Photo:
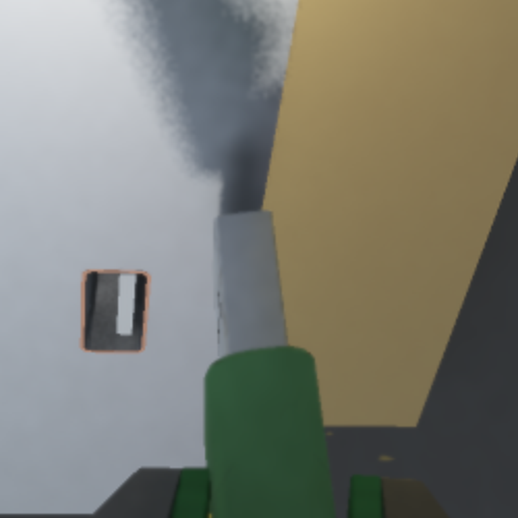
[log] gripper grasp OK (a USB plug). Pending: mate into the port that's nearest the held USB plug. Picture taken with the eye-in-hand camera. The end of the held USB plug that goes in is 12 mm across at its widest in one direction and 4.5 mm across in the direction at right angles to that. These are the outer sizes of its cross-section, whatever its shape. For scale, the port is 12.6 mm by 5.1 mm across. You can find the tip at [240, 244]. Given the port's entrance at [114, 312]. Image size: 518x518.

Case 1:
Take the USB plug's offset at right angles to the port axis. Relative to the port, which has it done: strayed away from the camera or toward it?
toward

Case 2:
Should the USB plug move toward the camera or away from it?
away

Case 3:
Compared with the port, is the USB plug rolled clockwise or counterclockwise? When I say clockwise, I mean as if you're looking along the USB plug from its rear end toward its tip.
Counterclockwise

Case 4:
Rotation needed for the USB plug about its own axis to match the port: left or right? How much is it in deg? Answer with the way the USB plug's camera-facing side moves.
Right, 4 deg

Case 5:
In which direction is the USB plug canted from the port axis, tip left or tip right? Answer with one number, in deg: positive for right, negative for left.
-7

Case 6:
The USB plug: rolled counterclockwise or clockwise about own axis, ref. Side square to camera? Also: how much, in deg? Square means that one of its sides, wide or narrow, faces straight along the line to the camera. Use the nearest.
Clockwise, 4 deg

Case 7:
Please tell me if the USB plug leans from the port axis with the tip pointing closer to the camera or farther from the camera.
Closer

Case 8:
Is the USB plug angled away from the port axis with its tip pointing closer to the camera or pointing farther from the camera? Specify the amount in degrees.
Closer, 9 deg

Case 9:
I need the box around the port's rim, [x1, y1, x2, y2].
[83, 271, 147, 351]

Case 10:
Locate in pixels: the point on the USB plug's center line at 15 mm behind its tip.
[260, 431]

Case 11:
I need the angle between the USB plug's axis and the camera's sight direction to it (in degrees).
65 deg

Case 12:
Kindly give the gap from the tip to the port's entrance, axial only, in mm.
2.6 mm

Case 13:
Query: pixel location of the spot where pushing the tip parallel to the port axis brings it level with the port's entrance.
[241, 218]
